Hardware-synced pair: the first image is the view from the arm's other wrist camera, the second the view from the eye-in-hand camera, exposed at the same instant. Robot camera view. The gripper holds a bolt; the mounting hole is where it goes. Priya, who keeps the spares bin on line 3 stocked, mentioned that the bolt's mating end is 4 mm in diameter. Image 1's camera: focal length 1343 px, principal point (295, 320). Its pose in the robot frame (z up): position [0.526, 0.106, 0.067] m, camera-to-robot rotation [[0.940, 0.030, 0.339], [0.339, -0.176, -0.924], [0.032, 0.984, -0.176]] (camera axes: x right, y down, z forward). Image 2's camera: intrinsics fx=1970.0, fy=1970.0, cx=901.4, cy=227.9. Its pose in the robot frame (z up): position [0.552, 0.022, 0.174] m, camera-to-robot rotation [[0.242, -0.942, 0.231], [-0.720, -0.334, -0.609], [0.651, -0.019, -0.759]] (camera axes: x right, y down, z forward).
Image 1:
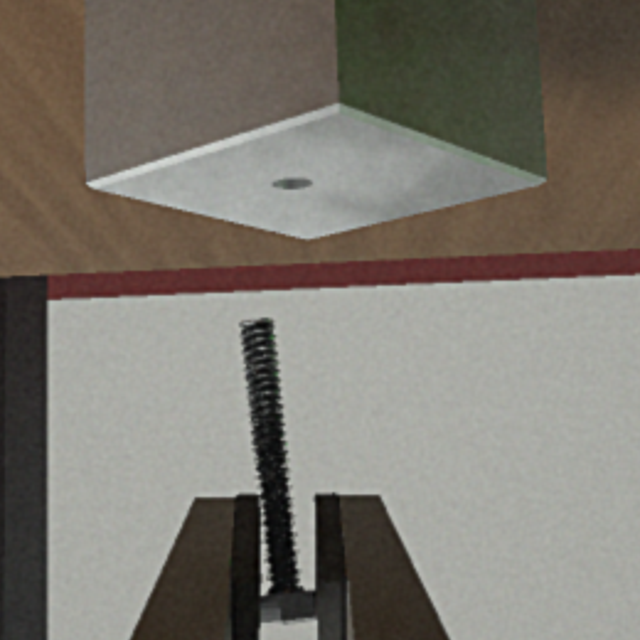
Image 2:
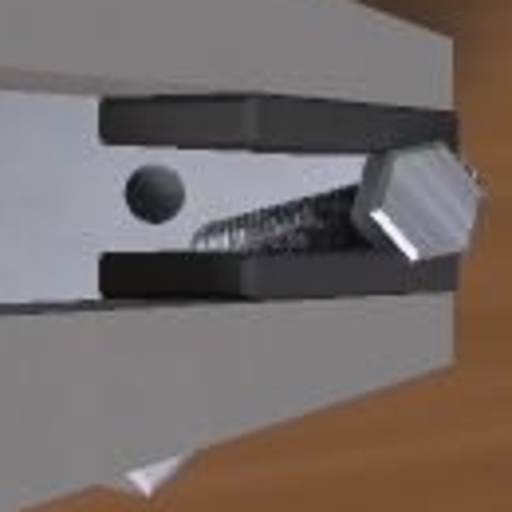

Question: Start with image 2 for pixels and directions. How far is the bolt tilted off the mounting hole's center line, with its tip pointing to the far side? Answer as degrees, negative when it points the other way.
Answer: 0

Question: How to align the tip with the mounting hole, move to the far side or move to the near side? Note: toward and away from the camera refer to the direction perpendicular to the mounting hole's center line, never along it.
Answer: far side

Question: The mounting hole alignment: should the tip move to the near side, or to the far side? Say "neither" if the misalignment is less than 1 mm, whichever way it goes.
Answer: far side

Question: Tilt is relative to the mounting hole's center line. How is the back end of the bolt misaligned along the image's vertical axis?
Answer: Tilted up
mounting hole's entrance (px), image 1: (292, 183)
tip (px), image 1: (256, 321)
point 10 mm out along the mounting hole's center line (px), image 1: (295, 273)
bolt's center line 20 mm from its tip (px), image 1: (276, 511)
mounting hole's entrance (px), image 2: (155, 193)
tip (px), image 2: (218, 250)
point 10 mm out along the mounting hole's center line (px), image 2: (206, 189)
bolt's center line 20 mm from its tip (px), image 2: (345, 220)
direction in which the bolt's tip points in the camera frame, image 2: [-0.64, 0.10, 0.76]
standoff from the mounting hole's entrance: 15.3 mm
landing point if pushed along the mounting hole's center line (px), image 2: (137, 252)
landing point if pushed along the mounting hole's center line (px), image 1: (252, 181)

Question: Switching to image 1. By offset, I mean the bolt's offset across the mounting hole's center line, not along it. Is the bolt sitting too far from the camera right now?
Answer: No

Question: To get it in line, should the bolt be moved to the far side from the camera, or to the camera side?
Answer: To the far side from the camera, 1.3 mm.

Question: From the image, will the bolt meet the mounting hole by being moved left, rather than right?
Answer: No

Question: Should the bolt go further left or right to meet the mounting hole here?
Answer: right

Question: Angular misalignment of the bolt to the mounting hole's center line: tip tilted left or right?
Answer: left

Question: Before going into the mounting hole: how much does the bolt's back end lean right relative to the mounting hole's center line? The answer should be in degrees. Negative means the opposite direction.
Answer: 5
